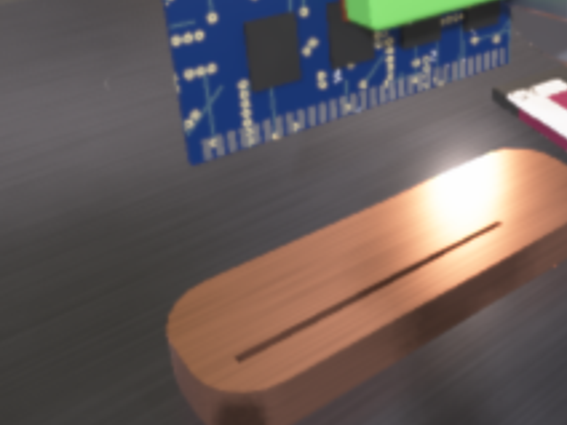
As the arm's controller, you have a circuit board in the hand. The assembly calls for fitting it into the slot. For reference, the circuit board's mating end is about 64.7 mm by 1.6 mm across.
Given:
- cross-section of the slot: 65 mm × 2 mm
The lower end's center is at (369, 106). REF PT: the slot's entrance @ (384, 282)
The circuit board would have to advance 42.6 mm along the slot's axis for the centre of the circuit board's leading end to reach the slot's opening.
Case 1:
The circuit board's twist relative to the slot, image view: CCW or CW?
CW
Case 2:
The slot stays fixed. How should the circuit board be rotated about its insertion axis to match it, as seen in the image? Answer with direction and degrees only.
counterclockwise 2.3 degrees
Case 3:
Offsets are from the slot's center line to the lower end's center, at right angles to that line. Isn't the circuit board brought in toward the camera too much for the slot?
Yes
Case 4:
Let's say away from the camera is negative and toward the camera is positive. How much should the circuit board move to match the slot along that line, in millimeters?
-1.9 mm
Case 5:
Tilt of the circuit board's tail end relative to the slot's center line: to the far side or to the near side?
Far side
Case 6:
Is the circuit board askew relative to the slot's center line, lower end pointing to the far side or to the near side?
Near side
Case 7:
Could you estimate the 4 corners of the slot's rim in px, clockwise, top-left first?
(238, 354), (495, 221), (500, 225), (243, 361)
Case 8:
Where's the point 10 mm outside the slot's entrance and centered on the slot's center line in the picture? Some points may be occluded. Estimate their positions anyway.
(384, 244)
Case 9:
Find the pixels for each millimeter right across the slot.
4.9
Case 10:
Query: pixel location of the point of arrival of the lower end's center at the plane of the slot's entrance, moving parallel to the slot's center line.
(372, 289)
